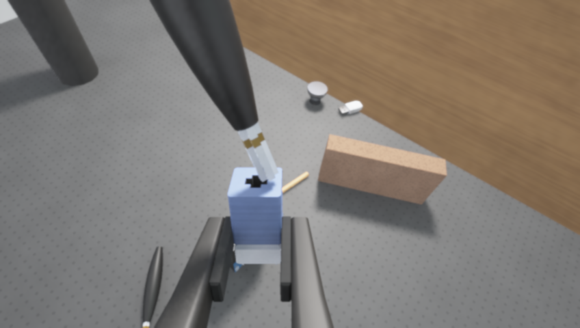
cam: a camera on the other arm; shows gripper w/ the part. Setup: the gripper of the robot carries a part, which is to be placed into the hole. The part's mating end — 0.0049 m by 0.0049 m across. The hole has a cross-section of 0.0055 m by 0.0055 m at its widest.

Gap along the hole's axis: 1.9 mm
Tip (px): x=269, y=175
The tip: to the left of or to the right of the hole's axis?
Right
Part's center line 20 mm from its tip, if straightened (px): x=266, y=101
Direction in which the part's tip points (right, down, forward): [0.32, 0.80, 0.50]
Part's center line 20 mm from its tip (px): x=238, y=105
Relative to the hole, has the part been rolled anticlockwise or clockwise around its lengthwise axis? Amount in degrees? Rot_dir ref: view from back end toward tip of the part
25.1 deg anticlockwise
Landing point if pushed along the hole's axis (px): x=269, y=182
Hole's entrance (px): x=256, y=181
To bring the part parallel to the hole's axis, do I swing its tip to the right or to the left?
Left
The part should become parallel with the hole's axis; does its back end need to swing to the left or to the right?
Right
